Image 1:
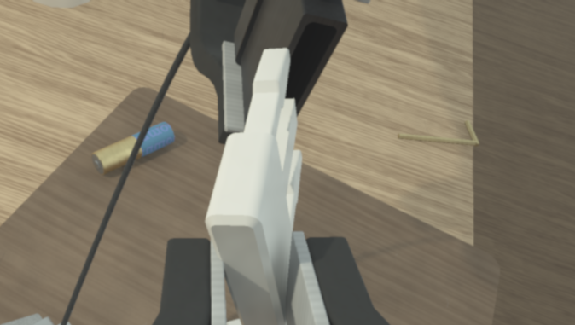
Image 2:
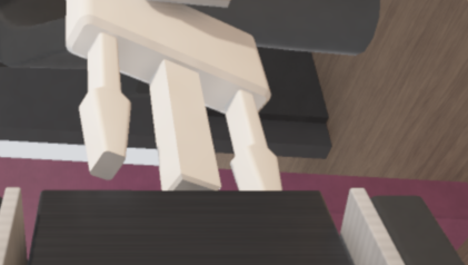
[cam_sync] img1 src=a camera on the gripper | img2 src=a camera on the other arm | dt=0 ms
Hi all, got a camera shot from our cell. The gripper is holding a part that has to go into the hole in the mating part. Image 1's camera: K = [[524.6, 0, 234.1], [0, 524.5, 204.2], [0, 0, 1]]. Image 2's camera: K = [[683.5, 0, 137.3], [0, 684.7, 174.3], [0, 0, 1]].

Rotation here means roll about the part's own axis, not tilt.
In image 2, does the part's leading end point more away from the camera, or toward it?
toward
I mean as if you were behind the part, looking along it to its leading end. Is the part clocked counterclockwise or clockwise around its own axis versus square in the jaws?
counterclockwise
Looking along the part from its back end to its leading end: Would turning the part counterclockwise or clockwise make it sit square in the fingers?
clockwise
